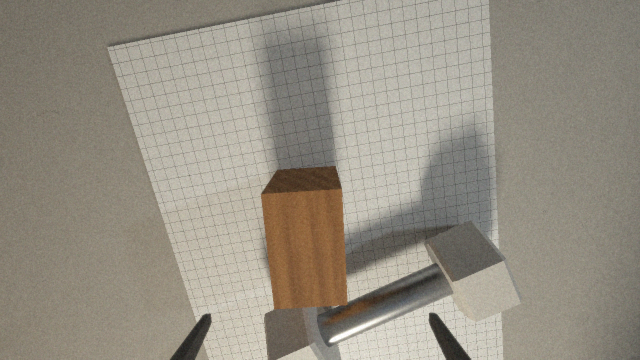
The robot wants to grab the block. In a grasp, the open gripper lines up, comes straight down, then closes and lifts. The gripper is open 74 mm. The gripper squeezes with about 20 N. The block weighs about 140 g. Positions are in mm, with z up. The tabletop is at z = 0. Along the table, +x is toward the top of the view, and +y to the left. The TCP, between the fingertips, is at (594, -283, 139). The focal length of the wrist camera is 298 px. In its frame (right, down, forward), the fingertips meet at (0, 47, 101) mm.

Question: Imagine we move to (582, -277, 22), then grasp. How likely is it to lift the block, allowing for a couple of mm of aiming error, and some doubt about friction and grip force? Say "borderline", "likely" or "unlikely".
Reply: likely

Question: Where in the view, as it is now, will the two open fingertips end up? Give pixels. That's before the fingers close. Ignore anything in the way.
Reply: (260, 221) and (362, 220)
